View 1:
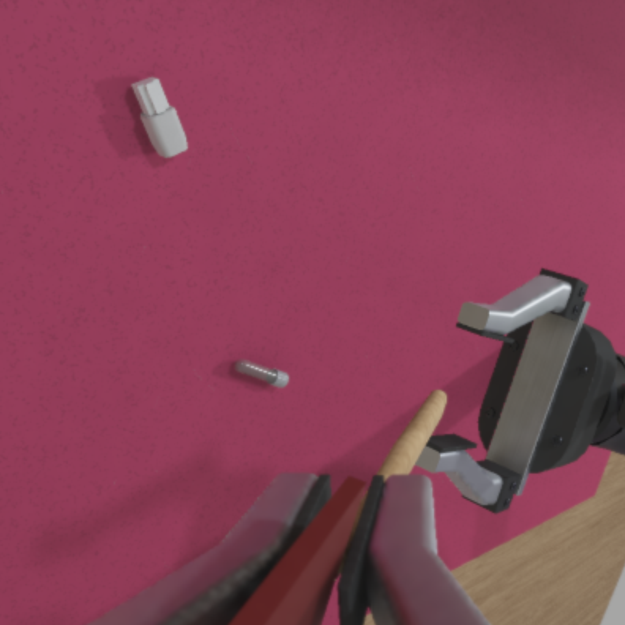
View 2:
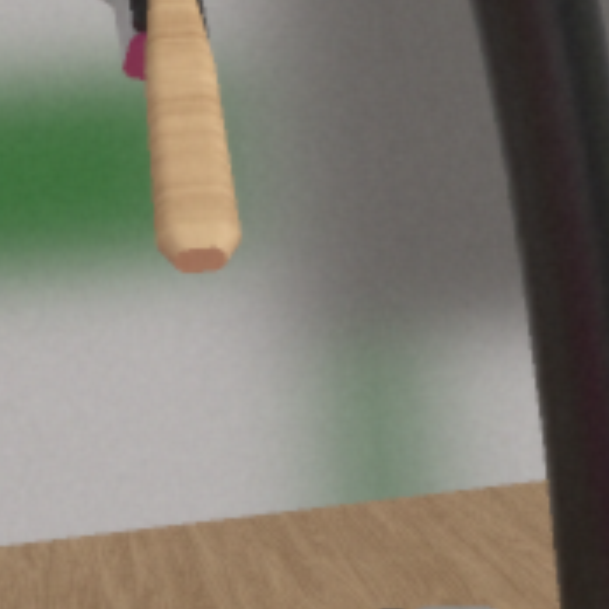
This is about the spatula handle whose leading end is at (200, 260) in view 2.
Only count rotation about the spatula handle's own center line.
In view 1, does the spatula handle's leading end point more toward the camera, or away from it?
away
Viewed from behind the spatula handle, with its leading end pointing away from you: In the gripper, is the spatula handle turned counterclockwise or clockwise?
clockwise
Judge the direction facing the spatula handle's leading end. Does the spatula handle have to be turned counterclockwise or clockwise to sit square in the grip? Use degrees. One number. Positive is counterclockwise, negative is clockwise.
-18
